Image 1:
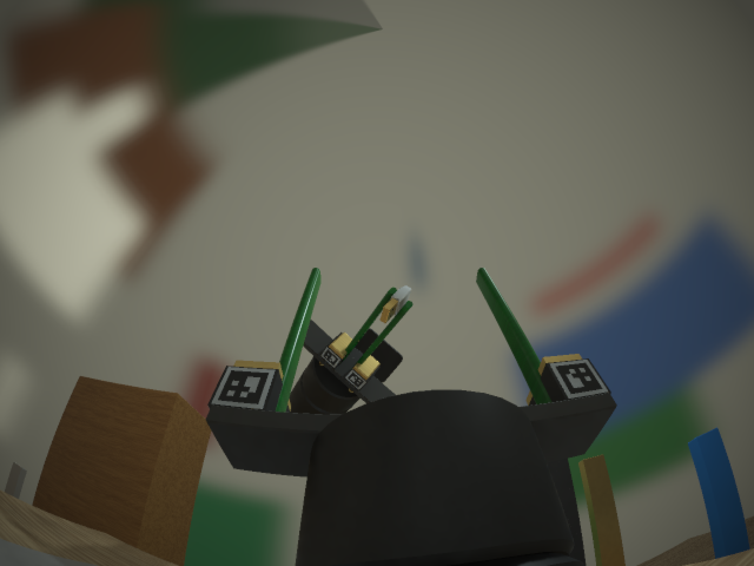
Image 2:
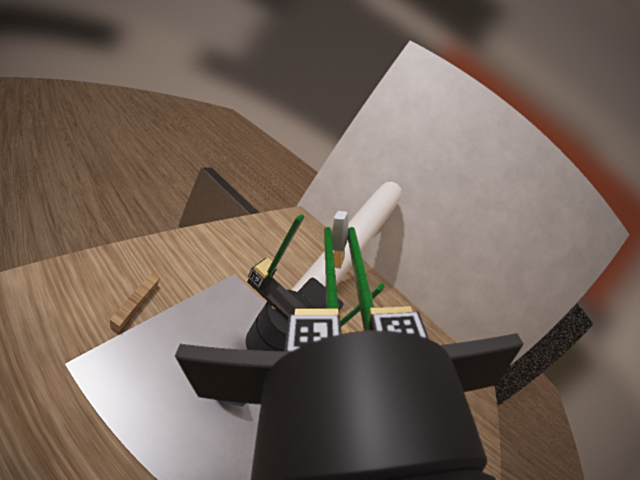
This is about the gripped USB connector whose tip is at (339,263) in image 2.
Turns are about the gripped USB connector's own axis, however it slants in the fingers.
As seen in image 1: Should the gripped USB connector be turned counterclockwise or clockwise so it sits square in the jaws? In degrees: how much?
clockwise, 16°
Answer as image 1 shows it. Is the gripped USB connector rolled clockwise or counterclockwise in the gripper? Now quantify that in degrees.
counterclockwise, 16°
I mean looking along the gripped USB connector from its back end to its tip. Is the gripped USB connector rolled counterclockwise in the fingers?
no
